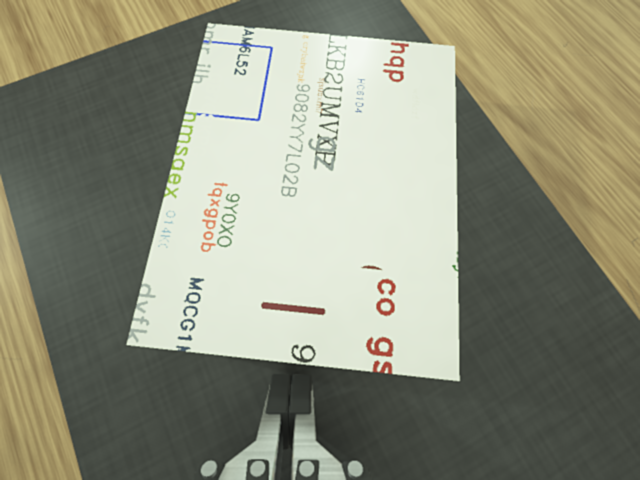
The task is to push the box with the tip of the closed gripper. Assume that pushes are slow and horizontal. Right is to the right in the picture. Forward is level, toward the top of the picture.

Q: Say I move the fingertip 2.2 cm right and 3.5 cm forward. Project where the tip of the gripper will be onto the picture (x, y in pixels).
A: (342, 309)

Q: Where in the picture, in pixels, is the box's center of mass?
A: (314, 191)

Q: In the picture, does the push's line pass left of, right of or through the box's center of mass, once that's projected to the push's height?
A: Right of it

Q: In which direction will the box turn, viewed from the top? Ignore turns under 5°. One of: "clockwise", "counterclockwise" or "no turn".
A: counterclockwise

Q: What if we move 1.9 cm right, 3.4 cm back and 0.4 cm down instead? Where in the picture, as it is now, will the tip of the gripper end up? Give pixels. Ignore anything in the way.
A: (335, 479)

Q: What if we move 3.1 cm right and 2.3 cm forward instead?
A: (360, 338)

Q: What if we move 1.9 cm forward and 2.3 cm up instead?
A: (289, 350)
